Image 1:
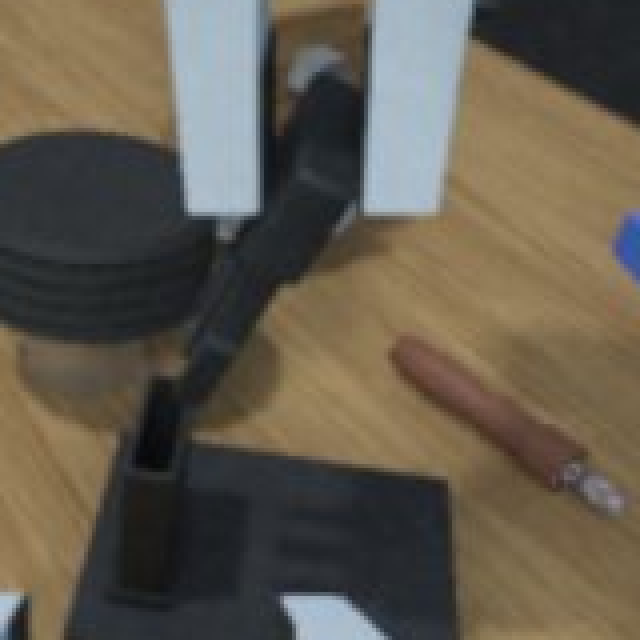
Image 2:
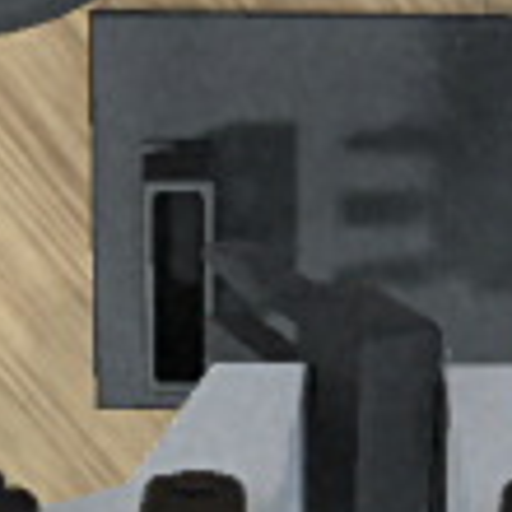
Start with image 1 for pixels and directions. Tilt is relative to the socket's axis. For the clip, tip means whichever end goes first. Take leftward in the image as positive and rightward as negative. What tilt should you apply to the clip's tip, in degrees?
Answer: -19°

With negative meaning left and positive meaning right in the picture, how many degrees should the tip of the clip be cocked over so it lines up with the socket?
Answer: 19°

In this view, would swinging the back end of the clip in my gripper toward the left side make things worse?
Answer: No

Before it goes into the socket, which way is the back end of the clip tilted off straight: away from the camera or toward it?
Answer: The back end is tilted 7° toward the camera.

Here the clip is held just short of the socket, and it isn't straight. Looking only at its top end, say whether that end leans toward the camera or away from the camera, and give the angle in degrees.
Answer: Toward the camera, 7°

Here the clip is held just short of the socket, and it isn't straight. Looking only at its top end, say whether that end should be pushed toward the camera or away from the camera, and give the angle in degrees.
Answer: Away from the camera, 7°

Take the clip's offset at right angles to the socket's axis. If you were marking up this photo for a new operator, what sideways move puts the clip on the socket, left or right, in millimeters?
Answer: Left, 5.1 mm

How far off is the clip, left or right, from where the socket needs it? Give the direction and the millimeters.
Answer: 5.1 mm right

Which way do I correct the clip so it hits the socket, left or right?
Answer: left

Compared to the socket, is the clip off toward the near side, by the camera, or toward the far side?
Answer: Toward the near side, 2.3 mm.

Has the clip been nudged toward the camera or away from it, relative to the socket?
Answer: Toward it
